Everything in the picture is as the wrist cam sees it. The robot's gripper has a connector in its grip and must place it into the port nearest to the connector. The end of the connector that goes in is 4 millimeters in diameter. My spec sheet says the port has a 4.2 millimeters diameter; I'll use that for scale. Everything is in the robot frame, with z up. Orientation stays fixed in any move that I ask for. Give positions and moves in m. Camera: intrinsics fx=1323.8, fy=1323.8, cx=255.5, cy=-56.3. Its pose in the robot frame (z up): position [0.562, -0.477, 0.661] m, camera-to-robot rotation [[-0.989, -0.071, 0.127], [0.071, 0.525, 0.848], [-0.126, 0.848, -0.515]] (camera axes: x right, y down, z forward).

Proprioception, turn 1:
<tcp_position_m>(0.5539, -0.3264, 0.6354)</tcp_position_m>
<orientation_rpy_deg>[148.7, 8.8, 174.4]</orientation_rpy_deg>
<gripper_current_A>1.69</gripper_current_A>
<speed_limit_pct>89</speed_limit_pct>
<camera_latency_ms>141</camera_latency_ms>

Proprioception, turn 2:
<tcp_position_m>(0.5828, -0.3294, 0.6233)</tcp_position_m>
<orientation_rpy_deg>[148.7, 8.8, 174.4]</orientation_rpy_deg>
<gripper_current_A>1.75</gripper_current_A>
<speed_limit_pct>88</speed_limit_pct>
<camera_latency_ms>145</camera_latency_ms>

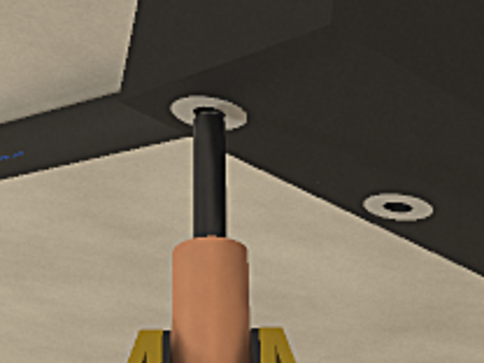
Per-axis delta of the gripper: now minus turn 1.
(0.0289, -0.0030, -0.0121)
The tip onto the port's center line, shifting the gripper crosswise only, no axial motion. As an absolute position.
(0.5833, -0.3265, 0.6233)
